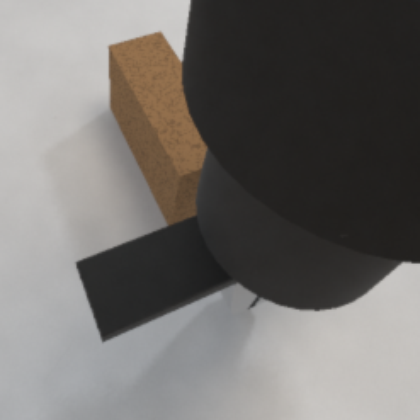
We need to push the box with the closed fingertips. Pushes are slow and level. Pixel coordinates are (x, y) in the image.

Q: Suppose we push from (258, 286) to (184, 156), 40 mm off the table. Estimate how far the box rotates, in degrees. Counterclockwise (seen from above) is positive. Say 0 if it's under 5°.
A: 0
